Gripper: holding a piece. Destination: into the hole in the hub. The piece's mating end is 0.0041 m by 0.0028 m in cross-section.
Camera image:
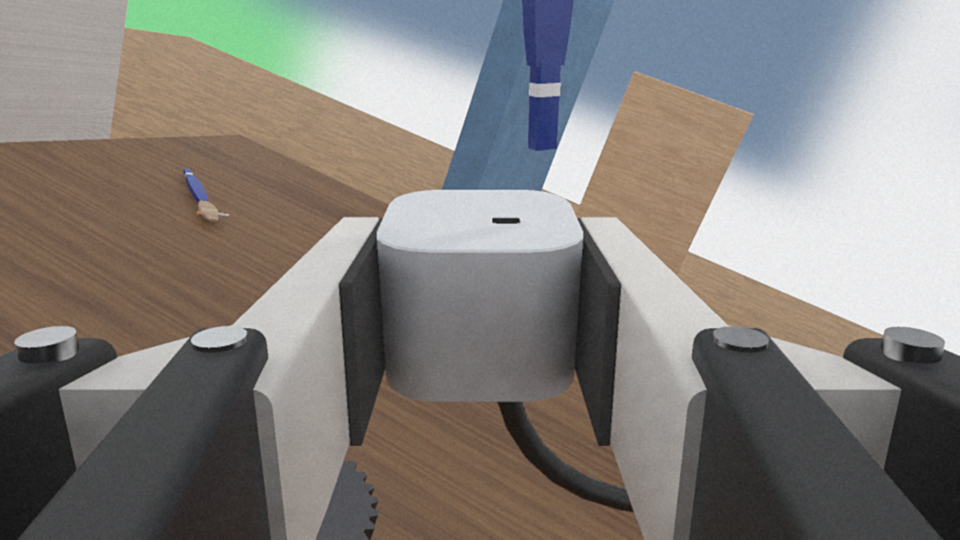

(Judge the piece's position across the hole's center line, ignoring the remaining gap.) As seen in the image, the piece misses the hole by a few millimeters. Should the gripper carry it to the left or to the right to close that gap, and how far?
To the left, 5.4 mm
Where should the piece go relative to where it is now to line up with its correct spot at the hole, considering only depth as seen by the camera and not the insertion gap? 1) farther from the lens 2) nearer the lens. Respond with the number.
2
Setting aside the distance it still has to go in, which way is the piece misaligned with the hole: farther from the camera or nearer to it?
Farther
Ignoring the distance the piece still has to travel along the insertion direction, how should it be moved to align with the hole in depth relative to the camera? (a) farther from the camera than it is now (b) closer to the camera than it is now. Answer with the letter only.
b
